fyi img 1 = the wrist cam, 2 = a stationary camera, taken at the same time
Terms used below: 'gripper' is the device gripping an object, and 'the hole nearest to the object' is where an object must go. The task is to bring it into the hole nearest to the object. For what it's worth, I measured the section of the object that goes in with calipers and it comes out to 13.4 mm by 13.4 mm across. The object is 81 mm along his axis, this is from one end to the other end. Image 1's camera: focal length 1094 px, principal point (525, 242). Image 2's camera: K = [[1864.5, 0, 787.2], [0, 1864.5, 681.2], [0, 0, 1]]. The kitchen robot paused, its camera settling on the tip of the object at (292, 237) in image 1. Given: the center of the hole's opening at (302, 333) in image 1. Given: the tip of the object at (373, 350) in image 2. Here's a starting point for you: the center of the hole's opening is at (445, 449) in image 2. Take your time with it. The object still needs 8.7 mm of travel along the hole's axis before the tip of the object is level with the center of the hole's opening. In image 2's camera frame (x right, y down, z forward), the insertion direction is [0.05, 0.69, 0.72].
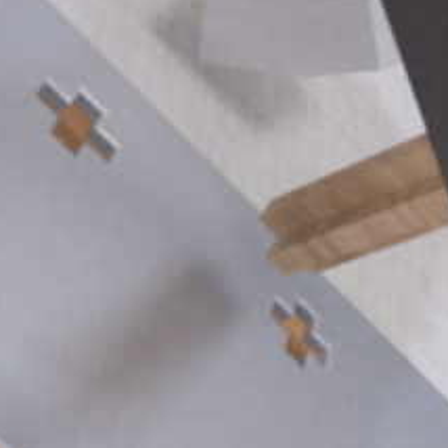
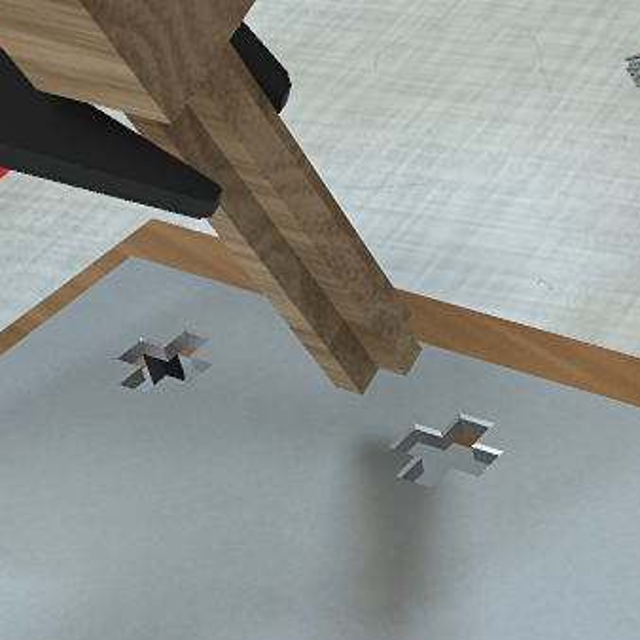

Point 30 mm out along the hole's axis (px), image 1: (445, 246)
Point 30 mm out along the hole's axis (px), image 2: (400, 254)
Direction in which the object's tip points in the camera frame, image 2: [0.22, 0.42, 0.88]
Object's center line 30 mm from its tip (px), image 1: (425, 185)

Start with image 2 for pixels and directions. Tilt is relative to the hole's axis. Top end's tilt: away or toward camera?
toward

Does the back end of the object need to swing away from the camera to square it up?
Yes

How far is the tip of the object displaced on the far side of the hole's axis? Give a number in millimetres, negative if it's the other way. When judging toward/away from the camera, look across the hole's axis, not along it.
12.9

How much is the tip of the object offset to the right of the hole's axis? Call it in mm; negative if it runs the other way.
-6.1

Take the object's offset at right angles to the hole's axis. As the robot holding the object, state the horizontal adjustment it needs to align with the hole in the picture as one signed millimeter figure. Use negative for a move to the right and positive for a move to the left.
-6.1 mm
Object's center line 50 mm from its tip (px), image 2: (184, 86)

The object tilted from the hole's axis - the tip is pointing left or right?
Right
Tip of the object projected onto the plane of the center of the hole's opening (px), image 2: (386, 402)
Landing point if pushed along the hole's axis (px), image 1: (253, 262)

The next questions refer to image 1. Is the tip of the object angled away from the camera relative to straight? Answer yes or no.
yes

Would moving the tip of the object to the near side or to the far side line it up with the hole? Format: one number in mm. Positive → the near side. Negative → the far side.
-1.1
